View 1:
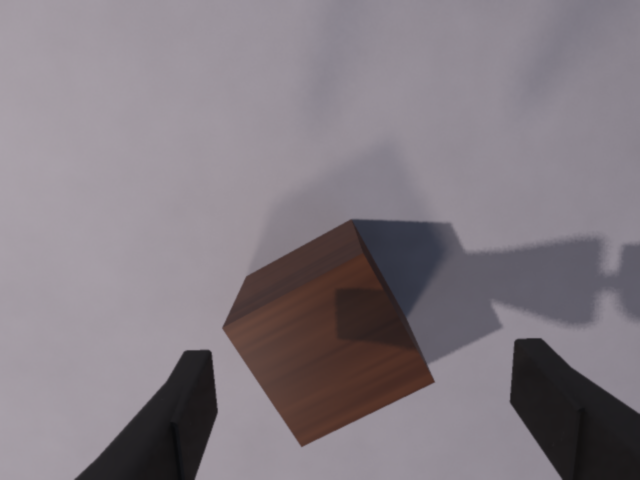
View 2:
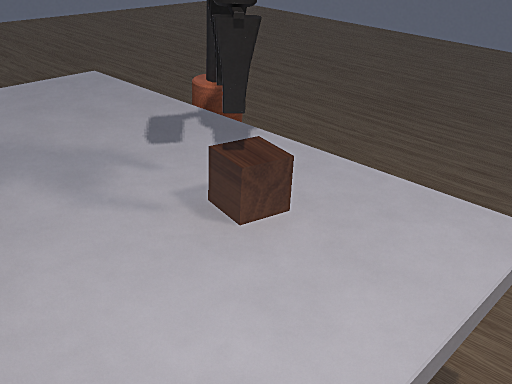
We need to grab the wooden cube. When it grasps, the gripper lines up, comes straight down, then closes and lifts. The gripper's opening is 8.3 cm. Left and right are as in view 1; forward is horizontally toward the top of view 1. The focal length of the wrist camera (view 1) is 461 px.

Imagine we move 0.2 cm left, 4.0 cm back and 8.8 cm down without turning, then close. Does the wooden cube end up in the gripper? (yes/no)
yes

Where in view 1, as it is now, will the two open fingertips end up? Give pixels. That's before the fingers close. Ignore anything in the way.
(254, 356) and (424, 350)

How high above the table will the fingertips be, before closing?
3.0 cm

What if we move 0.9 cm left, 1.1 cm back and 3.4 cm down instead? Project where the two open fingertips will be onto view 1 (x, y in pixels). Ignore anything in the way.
(211, 357) and (444, 349)

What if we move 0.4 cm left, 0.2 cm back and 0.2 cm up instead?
(199, 392) and (498, 382)

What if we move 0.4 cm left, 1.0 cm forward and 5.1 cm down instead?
(231, 286) and (447, 278)

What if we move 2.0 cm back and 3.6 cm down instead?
(239, 377) and (465, 369)
